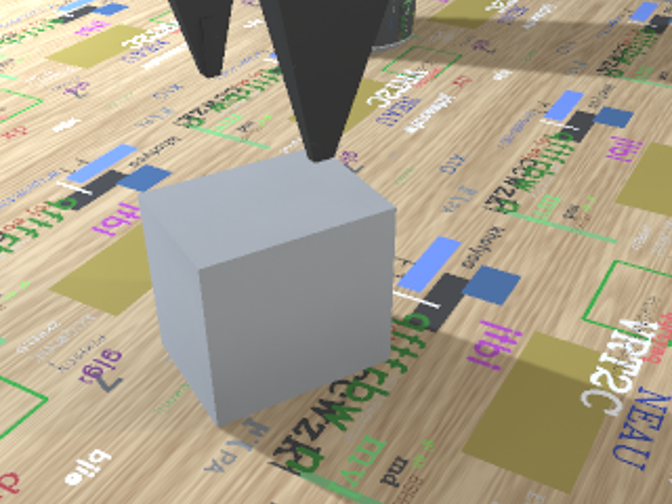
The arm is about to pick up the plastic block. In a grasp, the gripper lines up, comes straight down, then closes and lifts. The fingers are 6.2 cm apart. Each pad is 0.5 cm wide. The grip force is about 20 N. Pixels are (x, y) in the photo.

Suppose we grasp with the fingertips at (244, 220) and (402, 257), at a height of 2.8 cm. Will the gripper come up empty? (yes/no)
yes
